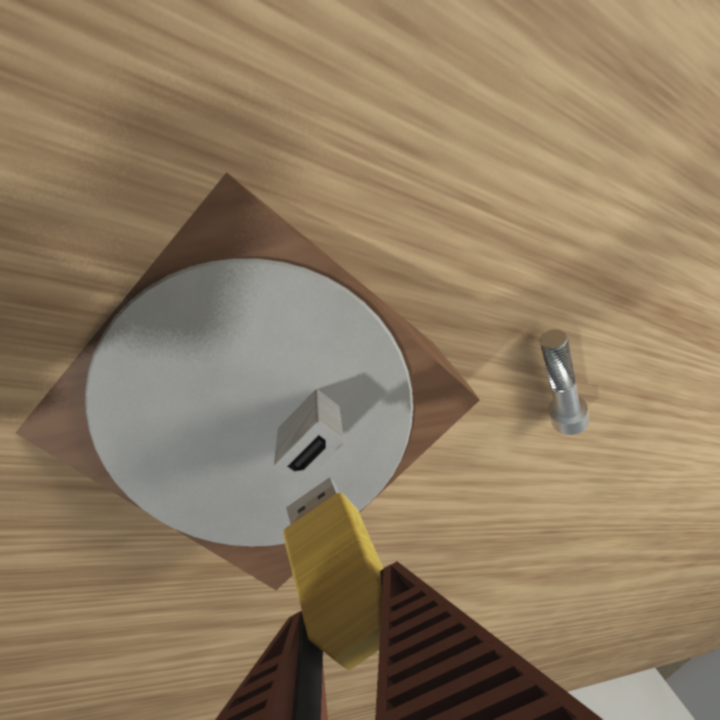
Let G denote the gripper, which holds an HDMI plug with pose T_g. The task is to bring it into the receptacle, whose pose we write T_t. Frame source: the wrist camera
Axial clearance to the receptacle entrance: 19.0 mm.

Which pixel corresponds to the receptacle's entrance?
[308, 455]

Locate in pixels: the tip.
[312, 496]

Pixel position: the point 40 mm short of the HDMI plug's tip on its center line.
[357, 629]

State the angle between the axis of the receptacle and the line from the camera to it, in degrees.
32°

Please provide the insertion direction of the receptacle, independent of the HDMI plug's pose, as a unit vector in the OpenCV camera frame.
[-0.10, -0.37, 0.92]

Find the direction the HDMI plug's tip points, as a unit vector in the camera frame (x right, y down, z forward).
[-0.30, -0.45, 0.84]

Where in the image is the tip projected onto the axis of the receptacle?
[308, 494]

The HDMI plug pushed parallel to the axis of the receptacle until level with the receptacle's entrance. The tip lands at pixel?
[311, 457]

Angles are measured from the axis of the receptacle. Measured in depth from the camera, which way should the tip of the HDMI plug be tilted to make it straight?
Away from the camera

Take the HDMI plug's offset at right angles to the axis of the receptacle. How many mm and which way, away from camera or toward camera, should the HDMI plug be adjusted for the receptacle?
0.7 mm toward the camera.

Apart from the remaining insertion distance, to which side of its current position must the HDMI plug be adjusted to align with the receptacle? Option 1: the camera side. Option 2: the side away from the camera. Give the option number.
1

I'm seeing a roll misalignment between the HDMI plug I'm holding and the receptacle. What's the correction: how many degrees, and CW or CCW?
15° CCW

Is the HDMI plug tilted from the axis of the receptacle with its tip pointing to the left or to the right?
left

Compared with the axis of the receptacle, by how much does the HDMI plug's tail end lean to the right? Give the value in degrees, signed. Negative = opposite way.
12
